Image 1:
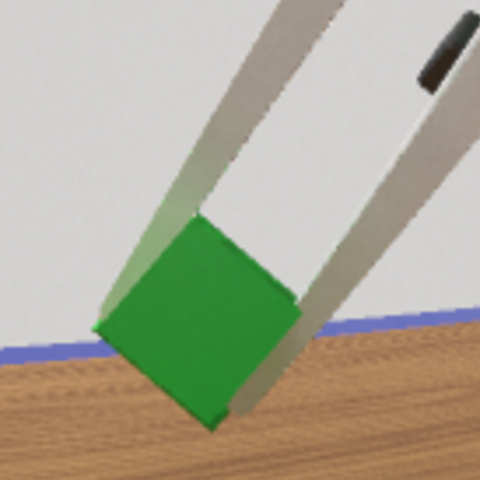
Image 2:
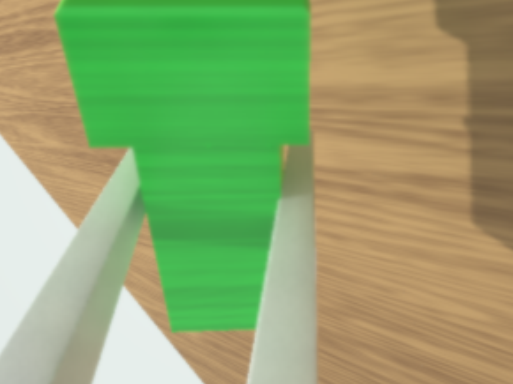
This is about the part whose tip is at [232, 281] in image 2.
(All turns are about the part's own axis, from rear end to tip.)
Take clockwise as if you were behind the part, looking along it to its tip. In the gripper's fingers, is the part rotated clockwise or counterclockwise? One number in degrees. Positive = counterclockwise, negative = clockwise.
5.6
